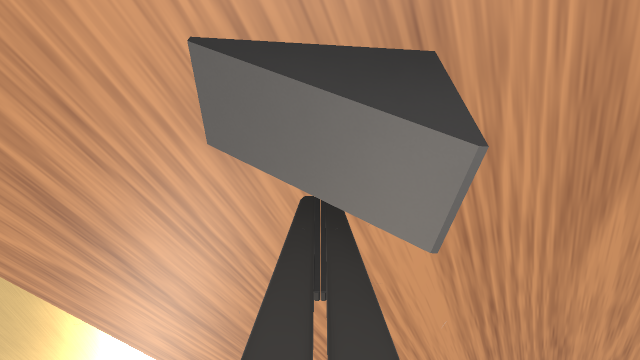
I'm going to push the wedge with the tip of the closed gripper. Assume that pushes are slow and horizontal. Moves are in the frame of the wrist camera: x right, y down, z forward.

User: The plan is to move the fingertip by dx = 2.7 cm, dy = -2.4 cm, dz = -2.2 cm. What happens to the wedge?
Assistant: It slides, and turns counterclockwise by about 25° (seen from above).

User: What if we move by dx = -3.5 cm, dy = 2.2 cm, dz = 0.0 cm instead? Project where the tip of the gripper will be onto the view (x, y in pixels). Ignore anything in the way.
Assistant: (226, 259)

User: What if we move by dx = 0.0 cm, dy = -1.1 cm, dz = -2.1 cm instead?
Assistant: (320, 168)
